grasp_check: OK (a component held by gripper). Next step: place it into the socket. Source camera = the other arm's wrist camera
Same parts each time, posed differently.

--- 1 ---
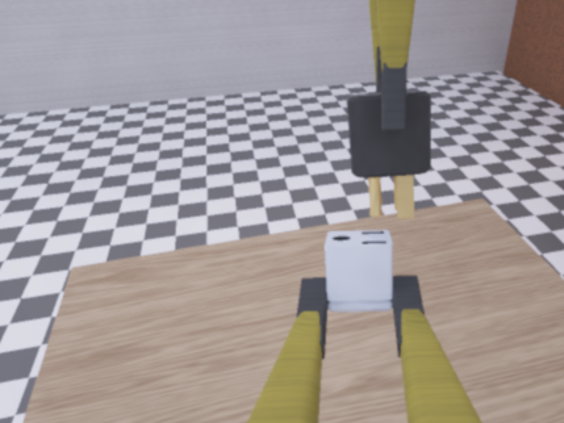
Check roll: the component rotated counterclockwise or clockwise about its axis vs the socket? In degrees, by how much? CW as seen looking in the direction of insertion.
0°
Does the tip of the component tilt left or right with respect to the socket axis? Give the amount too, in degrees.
Right, 2°
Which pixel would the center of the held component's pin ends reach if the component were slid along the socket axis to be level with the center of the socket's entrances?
[391, 220]

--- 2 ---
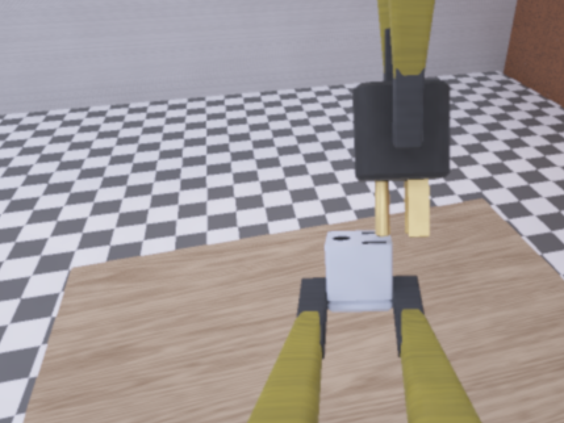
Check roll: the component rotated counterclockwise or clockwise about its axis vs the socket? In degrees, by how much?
Clockwise, 1°
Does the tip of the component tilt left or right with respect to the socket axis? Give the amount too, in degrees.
Right, 1°
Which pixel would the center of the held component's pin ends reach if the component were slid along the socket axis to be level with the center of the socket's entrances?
[400, 242]

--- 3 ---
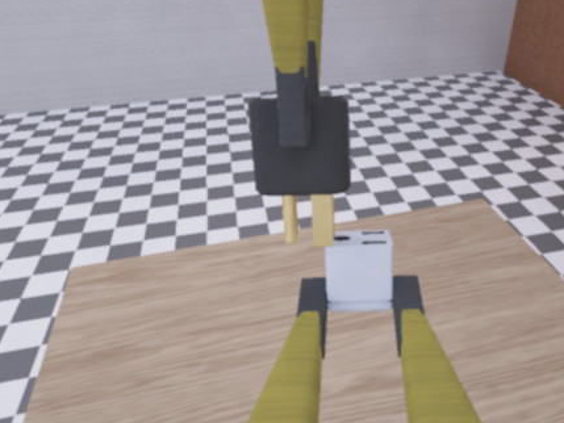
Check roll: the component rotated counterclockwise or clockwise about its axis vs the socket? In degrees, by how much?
0°
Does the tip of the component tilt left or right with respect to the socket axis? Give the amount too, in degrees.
0°
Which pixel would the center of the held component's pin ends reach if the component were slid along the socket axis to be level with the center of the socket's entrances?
[309, 242]

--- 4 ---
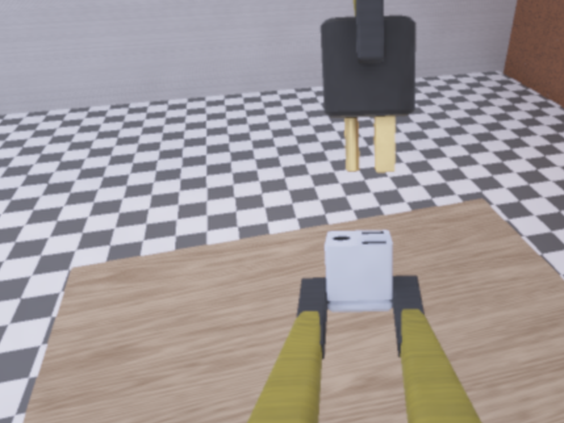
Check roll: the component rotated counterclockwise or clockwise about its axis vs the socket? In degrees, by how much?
0°
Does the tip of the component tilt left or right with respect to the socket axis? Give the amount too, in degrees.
0°
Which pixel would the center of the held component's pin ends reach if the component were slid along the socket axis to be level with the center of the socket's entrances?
[370, 231]

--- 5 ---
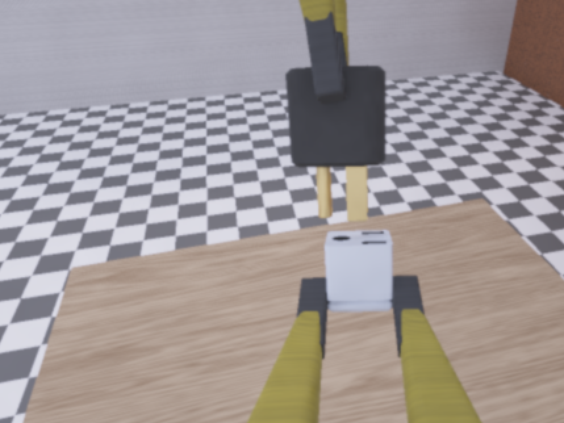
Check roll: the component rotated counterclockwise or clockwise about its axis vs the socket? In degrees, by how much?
Clockwise, 3°
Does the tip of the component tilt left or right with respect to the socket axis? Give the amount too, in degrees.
0°
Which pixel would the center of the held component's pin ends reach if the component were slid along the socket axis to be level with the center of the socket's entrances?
[343, 239]
